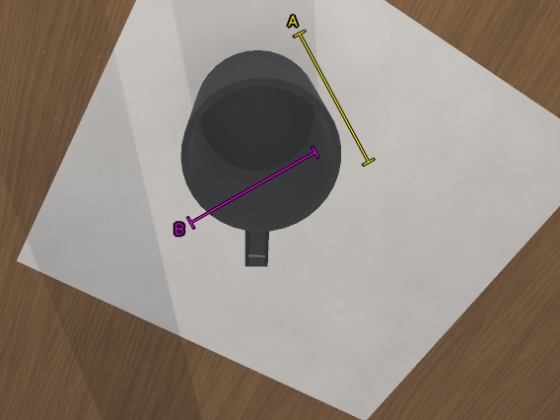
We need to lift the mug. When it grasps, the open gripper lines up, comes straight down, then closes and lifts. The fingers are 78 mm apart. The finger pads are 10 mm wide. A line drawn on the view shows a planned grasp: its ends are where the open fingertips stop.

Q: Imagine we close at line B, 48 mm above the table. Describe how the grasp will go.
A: A finger hits the mug on the way in.
